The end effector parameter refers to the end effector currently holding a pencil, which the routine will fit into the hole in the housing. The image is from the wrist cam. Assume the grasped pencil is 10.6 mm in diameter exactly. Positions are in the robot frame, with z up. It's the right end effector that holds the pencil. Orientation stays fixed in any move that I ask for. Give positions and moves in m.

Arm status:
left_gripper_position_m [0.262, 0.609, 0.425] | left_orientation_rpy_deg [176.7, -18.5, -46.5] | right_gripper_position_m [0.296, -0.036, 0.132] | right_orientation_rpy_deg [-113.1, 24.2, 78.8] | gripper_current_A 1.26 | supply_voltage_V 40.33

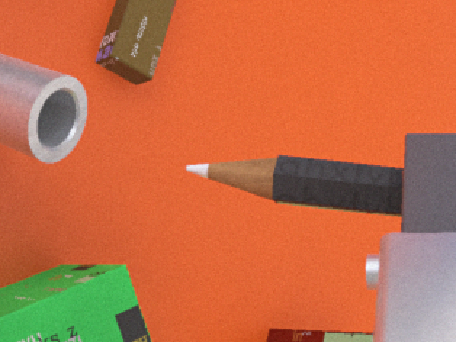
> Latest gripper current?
1.26 A
